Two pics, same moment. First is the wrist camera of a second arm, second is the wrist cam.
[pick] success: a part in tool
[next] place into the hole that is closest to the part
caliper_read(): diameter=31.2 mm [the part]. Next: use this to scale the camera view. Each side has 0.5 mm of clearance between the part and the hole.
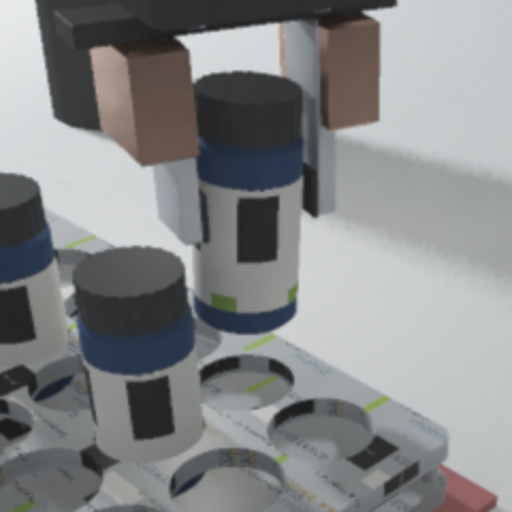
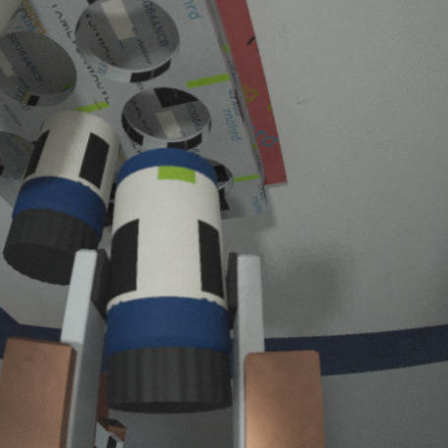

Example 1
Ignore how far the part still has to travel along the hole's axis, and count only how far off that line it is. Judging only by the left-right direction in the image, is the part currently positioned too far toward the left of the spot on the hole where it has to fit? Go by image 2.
No

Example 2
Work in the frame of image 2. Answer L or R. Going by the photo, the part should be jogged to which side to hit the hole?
L

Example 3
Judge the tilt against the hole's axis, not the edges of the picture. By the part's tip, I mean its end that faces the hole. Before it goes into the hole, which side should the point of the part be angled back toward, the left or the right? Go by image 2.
It should be angled back toward the right.
